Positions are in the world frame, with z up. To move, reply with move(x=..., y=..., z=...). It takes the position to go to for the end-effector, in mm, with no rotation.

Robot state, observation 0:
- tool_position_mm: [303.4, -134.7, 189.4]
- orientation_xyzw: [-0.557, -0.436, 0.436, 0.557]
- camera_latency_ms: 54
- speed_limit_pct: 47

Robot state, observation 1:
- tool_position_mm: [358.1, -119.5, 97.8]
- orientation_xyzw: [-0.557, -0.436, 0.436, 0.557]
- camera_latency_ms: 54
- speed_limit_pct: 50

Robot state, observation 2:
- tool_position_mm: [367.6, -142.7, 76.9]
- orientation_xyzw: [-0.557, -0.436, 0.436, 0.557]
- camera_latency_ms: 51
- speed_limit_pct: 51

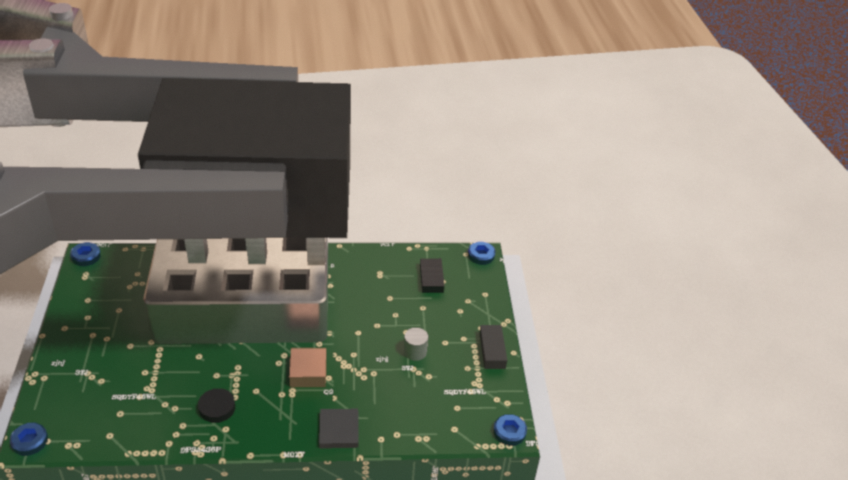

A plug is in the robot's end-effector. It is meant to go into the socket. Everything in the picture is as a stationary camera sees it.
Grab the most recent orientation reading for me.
[-0.557, -0.436, 0.436, 0.557]

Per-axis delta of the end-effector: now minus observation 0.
[64.2, -8.0, -112.5]

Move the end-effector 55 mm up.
move(x=367.6, y=-142.7, z=131.9)
